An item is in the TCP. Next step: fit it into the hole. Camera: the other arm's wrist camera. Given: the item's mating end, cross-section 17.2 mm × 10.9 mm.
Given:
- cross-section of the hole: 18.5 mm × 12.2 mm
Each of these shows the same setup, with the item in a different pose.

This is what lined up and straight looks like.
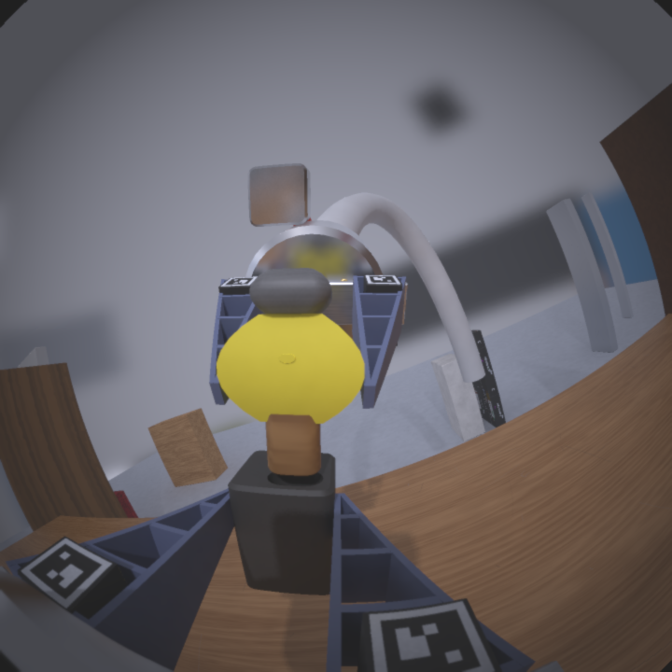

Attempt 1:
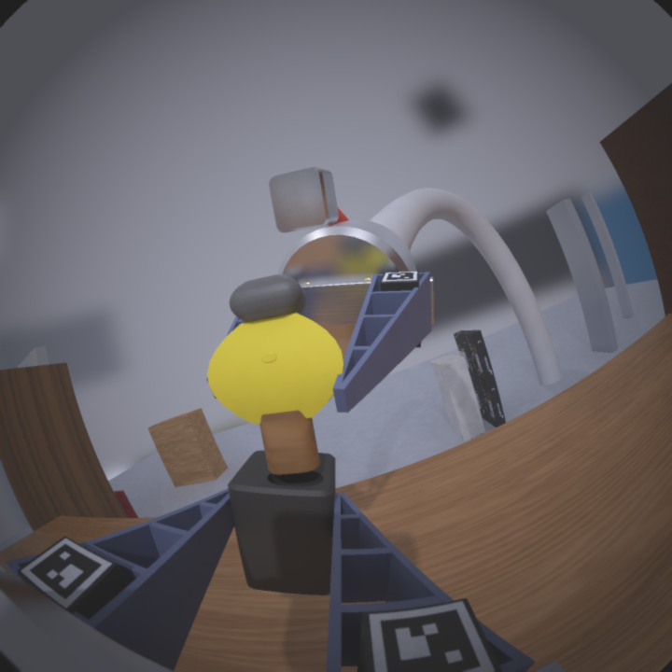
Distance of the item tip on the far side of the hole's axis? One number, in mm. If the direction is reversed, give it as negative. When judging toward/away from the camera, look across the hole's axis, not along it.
+0.3
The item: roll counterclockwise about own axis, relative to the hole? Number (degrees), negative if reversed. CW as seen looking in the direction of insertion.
-3
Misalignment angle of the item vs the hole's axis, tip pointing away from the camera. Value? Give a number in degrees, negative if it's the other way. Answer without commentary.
-8
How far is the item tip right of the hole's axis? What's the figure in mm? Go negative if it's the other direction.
0.0
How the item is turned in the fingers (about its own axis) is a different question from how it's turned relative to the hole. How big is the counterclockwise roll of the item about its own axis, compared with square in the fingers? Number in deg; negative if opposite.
+14
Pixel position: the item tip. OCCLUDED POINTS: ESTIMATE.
[294, 468]

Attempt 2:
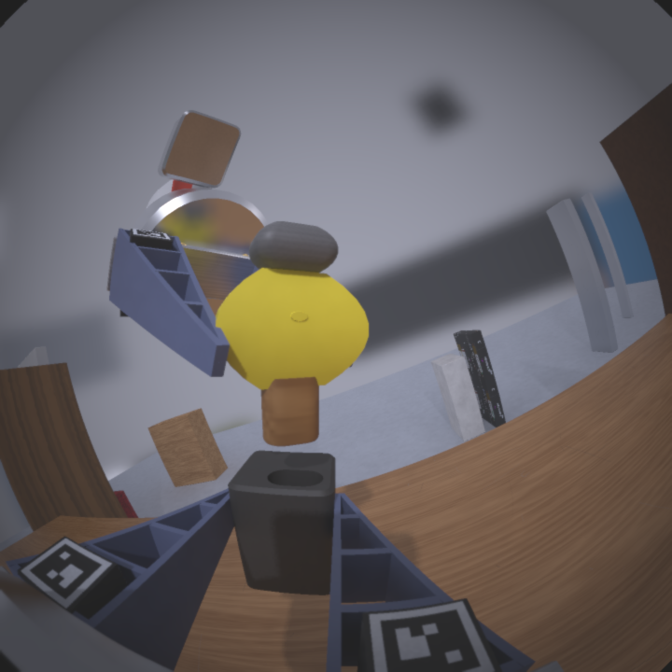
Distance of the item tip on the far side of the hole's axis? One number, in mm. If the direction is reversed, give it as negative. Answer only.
-3.6
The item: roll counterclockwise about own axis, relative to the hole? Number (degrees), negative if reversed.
+27
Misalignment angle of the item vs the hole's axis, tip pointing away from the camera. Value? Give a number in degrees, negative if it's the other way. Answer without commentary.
+4
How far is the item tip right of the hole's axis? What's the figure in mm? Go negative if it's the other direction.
-0.6
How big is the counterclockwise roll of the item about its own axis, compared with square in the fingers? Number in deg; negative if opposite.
-19
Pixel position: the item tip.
[291, 438]

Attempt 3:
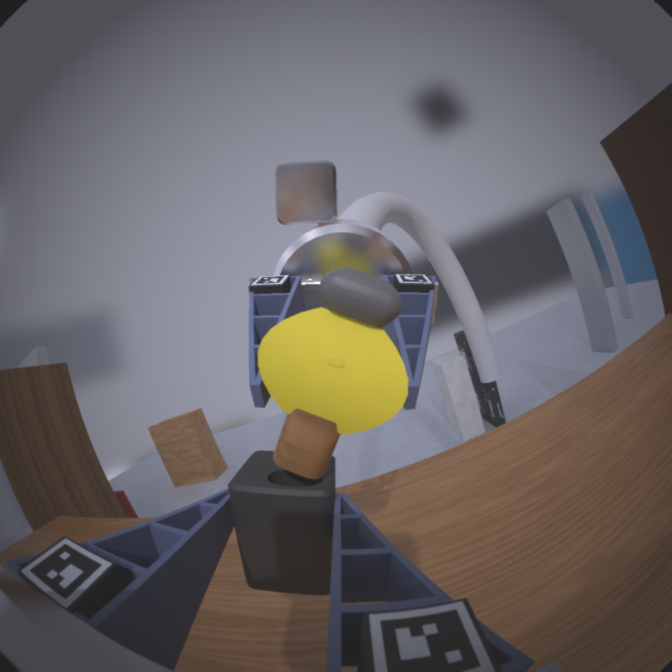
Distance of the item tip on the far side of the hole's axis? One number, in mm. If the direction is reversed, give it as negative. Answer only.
-2.0
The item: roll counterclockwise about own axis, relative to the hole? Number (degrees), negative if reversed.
-3
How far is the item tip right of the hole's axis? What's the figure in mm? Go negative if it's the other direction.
+1.0
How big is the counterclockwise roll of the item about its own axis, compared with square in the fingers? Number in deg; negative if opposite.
0
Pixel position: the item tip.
[297, 466]

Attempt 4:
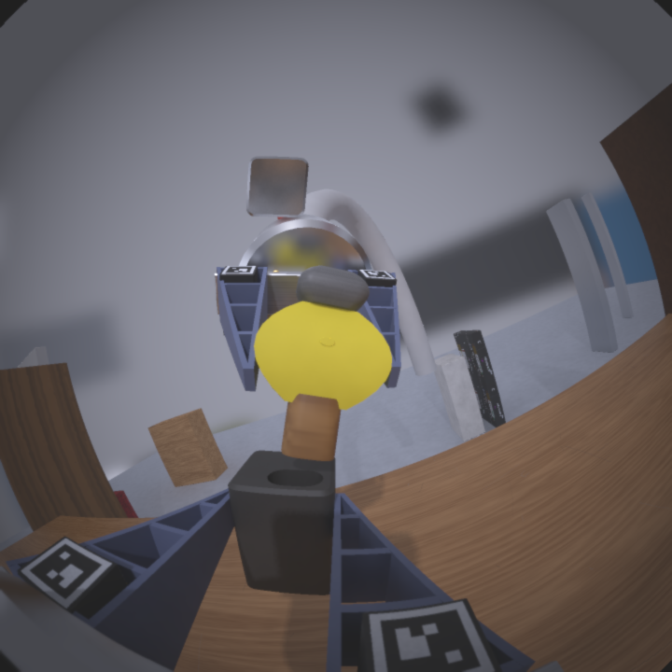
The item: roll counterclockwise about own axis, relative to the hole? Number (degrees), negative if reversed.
+11
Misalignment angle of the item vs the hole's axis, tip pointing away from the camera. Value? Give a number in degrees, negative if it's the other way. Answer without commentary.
-12
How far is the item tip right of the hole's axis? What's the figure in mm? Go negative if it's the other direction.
+4.3
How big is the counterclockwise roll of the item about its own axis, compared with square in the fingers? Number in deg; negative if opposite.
+1
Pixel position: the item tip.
[307, 456]

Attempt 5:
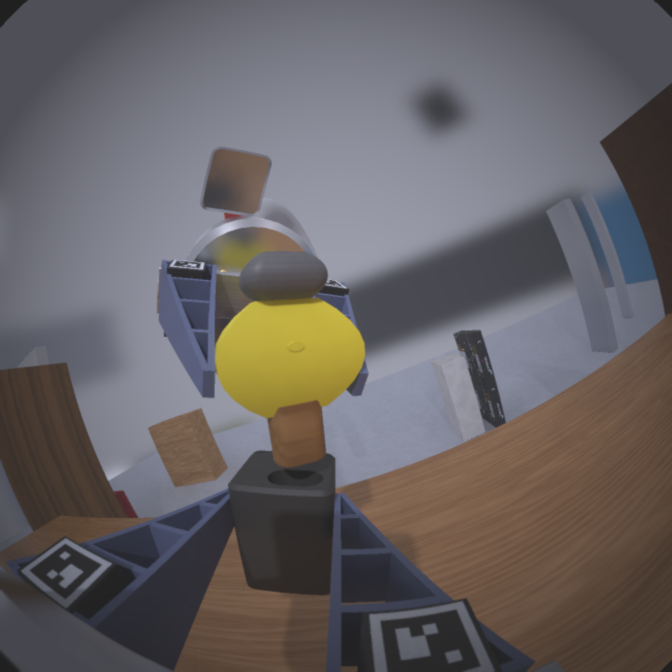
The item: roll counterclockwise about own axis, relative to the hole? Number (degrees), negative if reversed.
+28
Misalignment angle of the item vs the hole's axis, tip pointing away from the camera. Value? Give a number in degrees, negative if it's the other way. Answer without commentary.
+5
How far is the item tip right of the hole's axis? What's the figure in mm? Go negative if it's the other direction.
+2.0
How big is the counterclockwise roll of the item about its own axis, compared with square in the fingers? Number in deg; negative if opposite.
0
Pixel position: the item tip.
[300, 457]

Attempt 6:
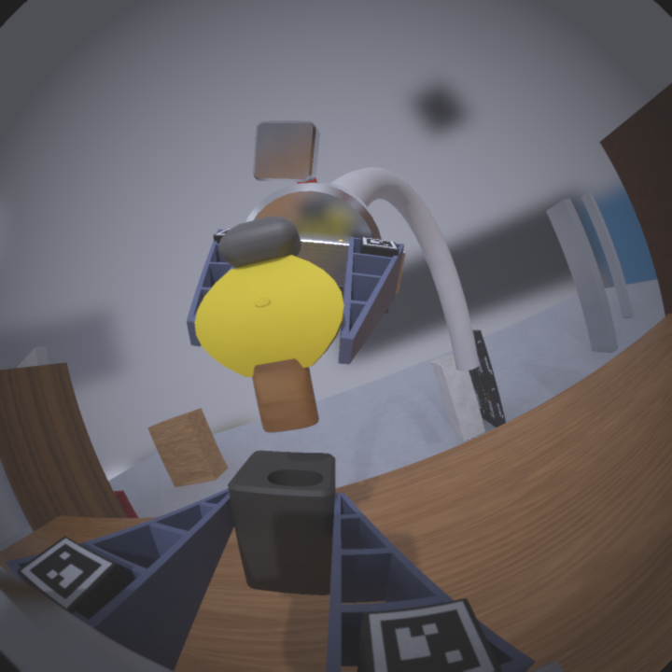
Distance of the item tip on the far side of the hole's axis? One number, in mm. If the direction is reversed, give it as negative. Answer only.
-4.2
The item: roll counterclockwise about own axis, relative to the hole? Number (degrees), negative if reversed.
-1
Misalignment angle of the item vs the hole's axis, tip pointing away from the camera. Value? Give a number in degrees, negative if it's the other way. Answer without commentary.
-3
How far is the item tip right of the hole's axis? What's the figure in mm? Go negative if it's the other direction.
-0.5
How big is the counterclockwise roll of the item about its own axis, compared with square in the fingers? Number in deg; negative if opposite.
-2
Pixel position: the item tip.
[291, 426]

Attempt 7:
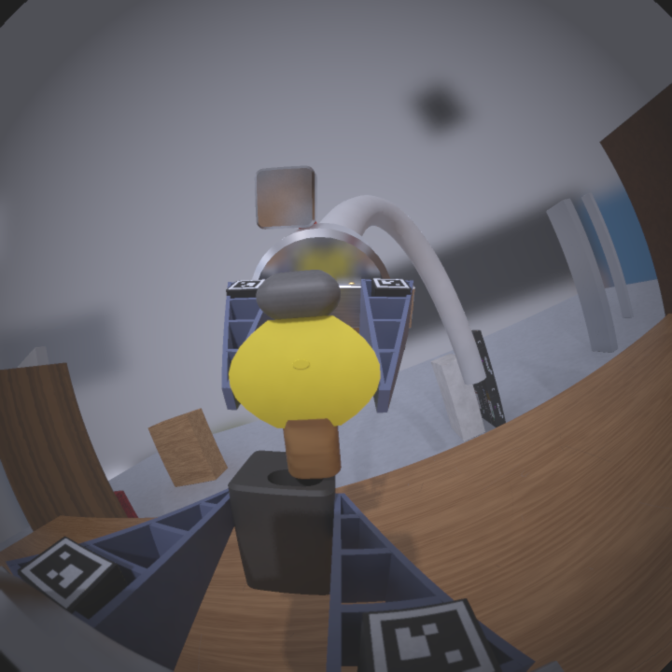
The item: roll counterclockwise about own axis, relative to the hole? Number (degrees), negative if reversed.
0
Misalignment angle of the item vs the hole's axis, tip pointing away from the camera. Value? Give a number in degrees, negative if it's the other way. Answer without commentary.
+2
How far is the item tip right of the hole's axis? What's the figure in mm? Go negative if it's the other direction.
+6.6
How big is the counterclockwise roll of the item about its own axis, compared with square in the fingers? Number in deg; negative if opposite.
0
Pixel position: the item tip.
[315, 470]
